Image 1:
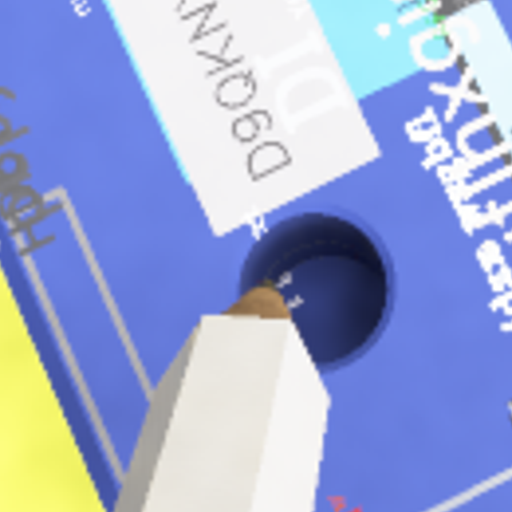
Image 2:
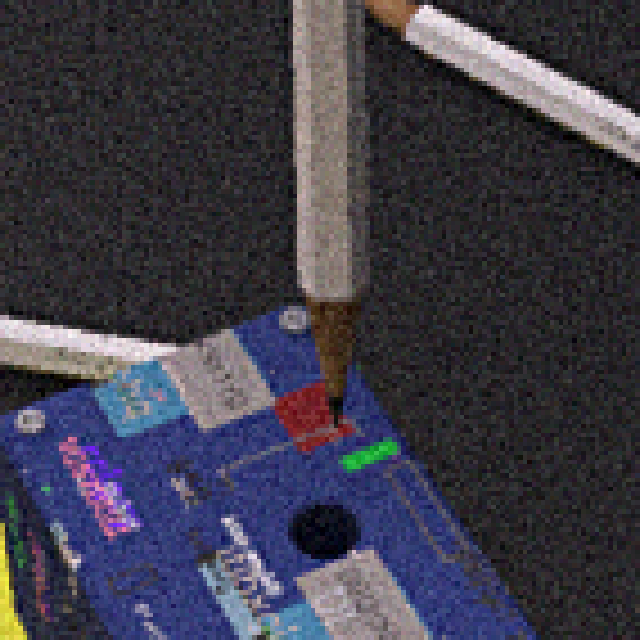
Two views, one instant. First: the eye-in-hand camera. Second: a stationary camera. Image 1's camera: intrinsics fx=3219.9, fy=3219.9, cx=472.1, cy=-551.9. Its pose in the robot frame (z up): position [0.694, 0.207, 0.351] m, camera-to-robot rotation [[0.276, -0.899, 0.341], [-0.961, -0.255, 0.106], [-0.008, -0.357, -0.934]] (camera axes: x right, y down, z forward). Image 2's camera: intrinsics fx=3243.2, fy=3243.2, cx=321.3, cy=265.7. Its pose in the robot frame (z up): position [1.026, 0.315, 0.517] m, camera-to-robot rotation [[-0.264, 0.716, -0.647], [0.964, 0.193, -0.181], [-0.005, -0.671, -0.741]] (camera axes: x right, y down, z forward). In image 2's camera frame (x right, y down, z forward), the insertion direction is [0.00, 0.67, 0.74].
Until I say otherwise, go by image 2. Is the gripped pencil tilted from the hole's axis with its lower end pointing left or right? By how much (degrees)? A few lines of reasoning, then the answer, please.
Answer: Lower end at [335, 425]
50 mm back along its center line: [331, 136]
If it were straight, that would be at [335, 207]
The difference has a component of 3.7 px left
At about 6.75 px/mm, that's 3.7 / 6.75 = 0.5 mm
Its top leans asin(0.5 / 50) = 1° that way, so its lower end points right
Answer: 1° right
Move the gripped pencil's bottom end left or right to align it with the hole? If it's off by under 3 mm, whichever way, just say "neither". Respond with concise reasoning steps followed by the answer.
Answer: Lower end at [335, 425], hole at [325, 529]
Gap along the axis ≈ 23.4 mm
Pushed straight in, it lands at [336, 516]
Its miss has a component of 10.5 px right
Scale that way ≈ 6.16 px/mm
Offset = 10.5 / 6.16 = 1.7 mm
Answer: neither
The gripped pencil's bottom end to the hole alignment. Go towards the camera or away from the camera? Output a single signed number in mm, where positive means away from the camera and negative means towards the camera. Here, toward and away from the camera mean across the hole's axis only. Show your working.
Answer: Lower end at [335, 425], hole at [325, 529]
Gap along the axis ≈ 23.4 mm
Pushed straight in, it lands at [336, 516]
Its miss has a component of 12.6 px away from the camera
Scale that way ≈ 4.89 px/mm
Offset = 12.6 / 4.89 = 2.6 mm
Answer: -2.6
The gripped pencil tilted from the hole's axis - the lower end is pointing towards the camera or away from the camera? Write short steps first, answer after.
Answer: If it were straight, the gripped pencil would be seen about 39° from end-on
It's seen about 60° from end-on
Its top leans 60 - 39 = 21° away from the camera, so its lower end points towards the camera
Answer: towards
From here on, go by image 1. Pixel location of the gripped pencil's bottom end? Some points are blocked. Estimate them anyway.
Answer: [268, 287]
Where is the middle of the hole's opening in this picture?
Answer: [312, 287]
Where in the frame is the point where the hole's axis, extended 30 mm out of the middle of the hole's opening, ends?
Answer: [288, 236]
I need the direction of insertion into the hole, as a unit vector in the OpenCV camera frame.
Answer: [0.01, 0.36, 0.93]
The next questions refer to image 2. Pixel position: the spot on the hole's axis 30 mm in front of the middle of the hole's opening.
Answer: [324, 411]
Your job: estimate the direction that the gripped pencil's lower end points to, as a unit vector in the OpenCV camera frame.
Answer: [0.02, 0.89, 0.45]
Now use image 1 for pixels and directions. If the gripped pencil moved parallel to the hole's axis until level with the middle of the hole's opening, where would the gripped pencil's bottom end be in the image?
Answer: [288, 322]
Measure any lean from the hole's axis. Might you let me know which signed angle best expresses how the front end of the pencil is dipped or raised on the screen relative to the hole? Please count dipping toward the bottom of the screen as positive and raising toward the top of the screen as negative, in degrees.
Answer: -21°
